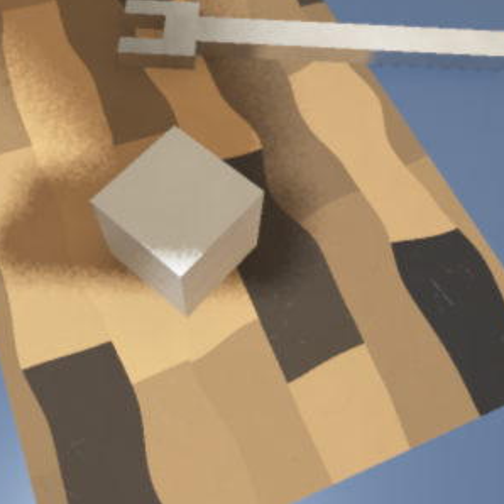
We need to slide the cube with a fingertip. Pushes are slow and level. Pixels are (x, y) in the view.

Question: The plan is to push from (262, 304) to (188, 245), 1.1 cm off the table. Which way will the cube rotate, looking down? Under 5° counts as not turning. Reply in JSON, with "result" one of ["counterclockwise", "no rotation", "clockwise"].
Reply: {"result": "no rotation"}

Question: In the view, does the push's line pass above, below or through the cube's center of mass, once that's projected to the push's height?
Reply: Through it

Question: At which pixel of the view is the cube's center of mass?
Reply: (181, 225)

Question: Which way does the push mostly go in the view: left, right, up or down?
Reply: left
